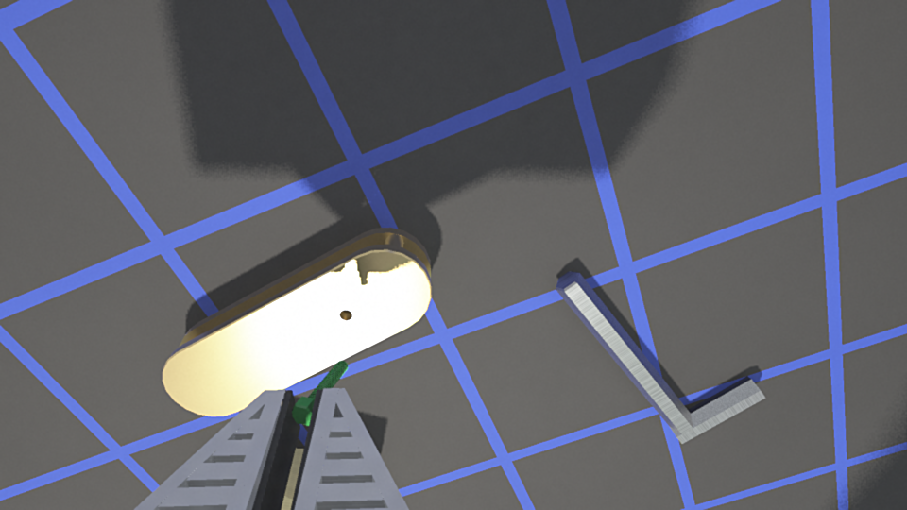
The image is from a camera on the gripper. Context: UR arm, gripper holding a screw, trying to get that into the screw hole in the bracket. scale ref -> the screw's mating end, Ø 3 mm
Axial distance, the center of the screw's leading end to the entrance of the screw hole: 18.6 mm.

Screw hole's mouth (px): [346, 315]
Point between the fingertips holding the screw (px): [308, 408]
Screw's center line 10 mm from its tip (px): [322, 390]
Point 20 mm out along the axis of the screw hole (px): [334, 363]
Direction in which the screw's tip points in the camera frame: [0.24, -0.34, 0.91]
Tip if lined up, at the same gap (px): [335, 359]
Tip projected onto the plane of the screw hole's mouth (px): [352, 320]
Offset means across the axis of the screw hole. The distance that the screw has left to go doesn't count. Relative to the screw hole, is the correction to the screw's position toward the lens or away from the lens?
Toward the lens
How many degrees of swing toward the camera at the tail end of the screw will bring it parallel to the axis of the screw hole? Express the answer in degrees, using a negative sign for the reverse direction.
-1
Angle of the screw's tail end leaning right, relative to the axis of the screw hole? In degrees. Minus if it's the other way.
-18
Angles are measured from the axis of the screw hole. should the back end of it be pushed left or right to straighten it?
right
